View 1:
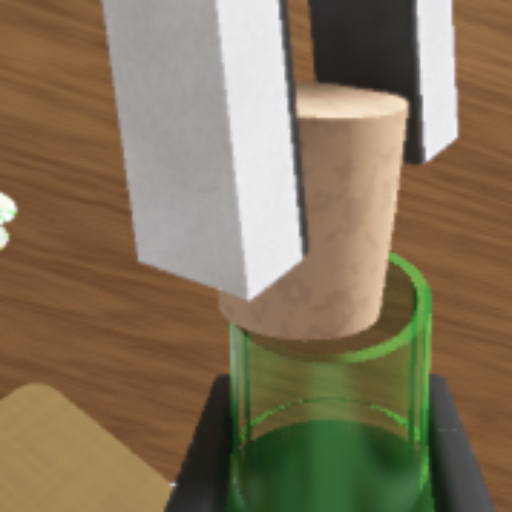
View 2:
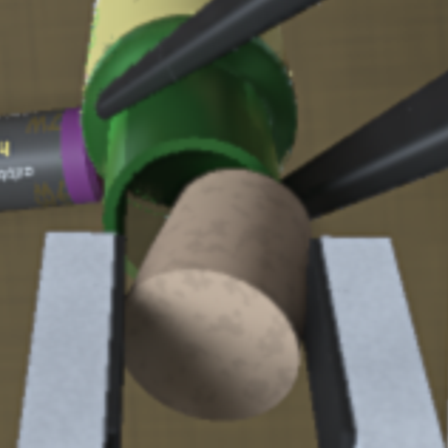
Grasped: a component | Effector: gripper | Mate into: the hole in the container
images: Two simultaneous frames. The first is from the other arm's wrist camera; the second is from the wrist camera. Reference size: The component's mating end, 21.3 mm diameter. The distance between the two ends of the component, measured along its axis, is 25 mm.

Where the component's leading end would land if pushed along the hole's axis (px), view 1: (299, 322)
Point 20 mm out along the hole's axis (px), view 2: (197, 301)
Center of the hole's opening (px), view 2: (194, 220)
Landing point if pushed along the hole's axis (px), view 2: (241, 221)
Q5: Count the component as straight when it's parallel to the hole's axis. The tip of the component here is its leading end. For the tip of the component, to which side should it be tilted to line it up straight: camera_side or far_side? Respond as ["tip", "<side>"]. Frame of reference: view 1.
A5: ["tip", "far_side"]
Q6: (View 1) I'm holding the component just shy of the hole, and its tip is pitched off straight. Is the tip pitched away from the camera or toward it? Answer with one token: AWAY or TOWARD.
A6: TOWARD
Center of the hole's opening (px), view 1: (330, 295)
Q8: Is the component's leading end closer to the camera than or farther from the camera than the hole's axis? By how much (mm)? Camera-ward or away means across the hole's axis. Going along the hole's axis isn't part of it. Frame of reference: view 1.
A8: Closer, 5 mm
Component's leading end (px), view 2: (242, 230)
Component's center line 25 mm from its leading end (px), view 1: (312, 98)
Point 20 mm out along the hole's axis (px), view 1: (330, 151)
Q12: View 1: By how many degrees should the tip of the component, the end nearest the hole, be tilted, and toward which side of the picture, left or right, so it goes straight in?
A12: 4° to the right
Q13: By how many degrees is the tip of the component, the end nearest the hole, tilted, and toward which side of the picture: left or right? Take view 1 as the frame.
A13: 4° to the left
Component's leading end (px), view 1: (299, 304)
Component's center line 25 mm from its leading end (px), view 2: (205, 346)
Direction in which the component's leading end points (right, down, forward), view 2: [0.24, -0.41, 0.88]
